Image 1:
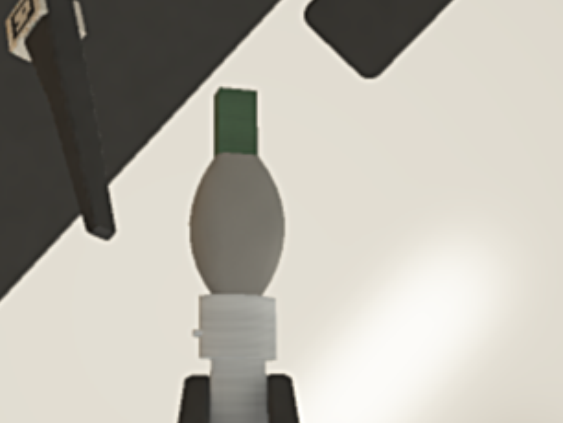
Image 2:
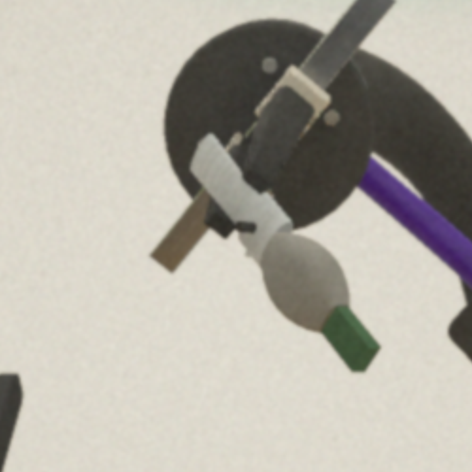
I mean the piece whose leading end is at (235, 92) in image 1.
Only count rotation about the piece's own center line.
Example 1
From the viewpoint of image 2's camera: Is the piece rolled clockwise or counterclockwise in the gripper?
counterclockwise
